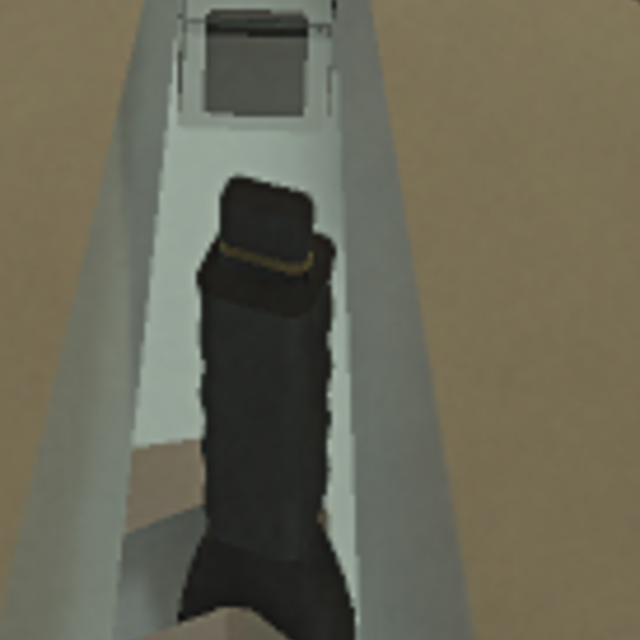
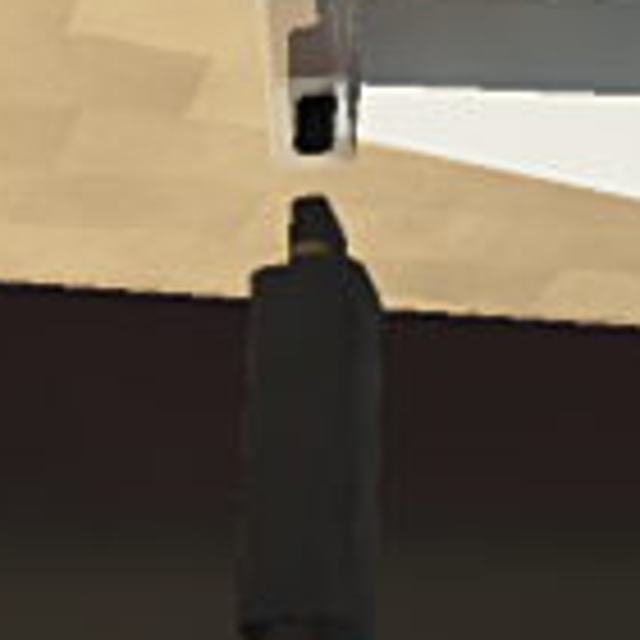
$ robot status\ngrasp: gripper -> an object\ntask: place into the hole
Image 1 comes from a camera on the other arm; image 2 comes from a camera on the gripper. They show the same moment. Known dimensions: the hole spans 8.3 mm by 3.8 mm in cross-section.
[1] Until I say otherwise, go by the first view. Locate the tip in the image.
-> (266, 196)
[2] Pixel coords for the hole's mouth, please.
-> (254, 103)
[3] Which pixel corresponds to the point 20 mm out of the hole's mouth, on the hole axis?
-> (247, 299)
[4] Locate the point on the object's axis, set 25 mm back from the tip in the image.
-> (266, 402)
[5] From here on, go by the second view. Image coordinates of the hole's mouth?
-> (315, 124)
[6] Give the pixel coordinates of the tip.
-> (319, 220)
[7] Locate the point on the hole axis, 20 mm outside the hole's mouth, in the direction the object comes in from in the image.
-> (335, 311)
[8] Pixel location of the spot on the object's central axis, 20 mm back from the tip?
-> (312, 419)
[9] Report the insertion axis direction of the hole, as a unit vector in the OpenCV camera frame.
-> [-0.06, -0.92, 0.39]
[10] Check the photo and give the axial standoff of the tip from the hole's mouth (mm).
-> 9 mm
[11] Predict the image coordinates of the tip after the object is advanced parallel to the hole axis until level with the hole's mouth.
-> (310, 134)
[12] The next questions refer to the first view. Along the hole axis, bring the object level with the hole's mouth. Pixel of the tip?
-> (270, 101)
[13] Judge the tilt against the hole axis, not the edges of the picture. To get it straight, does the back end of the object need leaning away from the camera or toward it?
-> Toward the camera
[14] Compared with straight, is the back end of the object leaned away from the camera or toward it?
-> Away from the camera
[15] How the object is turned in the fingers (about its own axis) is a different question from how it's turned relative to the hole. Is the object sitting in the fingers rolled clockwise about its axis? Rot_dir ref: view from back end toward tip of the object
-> No
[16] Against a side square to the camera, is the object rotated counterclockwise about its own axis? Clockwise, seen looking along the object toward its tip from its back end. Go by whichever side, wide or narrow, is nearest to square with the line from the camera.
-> Yes
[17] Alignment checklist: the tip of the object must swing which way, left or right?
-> right
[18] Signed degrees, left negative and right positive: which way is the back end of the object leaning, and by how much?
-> +2°
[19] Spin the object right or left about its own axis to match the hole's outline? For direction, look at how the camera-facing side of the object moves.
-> Right
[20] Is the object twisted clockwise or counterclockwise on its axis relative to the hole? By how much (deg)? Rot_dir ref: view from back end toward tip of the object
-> Counterclockwise, 19°
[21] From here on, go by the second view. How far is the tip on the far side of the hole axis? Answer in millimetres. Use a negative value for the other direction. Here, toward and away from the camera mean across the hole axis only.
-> 1
